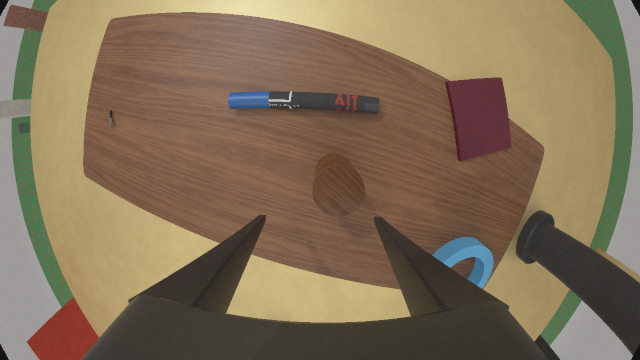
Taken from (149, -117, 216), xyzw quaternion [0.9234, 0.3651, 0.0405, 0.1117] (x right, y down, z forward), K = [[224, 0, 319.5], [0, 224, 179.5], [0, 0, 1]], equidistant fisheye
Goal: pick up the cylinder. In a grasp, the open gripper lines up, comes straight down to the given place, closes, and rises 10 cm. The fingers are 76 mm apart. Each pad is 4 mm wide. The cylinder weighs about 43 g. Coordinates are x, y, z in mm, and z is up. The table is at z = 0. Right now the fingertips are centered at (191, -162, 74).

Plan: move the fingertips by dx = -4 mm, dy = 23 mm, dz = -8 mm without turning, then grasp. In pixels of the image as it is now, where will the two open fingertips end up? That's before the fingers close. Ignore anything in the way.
(284, 187) and (391, 188)

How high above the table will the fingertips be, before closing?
66 mm

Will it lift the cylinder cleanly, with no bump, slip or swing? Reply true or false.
true
